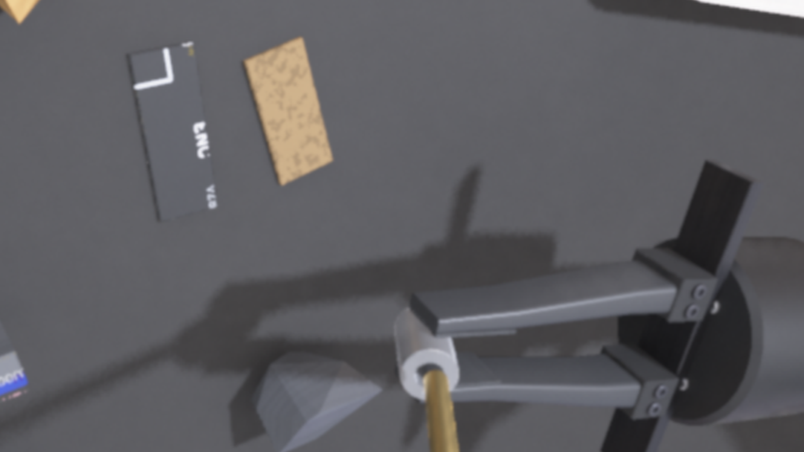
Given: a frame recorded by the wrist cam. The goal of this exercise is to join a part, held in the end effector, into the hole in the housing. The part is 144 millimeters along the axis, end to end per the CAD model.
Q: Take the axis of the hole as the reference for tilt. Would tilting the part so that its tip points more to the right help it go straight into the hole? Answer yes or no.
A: no
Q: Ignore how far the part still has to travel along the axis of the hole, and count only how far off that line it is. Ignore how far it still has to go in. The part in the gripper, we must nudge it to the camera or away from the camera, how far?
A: Away from the camera, 4.3 mm.
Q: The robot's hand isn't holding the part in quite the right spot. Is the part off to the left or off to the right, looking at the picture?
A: It's off to the right.
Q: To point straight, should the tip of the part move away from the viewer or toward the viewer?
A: toward
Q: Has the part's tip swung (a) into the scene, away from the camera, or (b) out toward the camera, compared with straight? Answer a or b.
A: a
